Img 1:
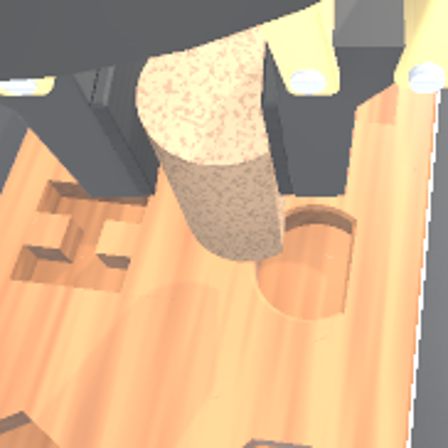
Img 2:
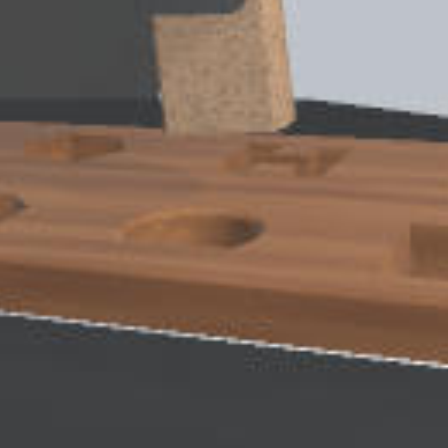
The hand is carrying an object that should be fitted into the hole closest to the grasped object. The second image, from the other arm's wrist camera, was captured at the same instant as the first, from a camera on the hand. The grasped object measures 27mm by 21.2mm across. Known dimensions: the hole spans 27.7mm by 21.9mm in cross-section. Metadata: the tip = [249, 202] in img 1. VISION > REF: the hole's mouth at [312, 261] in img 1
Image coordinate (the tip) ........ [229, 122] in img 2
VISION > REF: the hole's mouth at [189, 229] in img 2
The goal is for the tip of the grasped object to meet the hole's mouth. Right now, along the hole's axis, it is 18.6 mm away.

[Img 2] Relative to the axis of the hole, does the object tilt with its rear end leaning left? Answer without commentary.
Yes
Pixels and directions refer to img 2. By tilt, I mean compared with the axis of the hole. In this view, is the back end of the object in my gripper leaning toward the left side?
Yes
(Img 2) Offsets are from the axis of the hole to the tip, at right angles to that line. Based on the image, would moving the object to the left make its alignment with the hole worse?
No
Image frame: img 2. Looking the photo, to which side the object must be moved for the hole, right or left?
Left
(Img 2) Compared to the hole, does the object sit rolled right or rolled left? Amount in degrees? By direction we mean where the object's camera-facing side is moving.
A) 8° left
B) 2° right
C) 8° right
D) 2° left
C
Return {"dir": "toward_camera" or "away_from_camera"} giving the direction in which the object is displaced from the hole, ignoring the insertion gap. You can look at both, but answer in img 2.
{"dir": "away_from_camera"}
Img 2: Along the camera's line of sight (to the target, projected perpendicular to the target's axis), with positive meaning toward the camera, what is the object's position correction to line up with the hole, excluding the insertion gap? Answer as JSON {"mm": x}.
{"mm": 10.7}
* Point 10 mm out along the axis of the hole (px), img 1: [310, 244]
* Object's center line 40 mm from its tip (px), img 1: [226, 102]
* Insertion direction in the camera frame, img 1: [-0.01, 0.48, 0.88]
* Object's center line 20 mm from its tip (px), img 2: [218, 26]
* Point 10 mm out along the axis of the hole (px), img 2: [186, 180]
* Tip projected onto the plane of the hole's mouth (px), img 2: [234, 212]
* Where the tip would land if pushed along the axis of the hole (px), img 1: [259, 237]
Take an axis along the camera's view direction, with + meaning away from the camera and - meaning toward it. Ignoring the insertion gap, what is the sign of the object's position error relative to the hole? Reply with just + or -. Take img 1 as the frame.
+
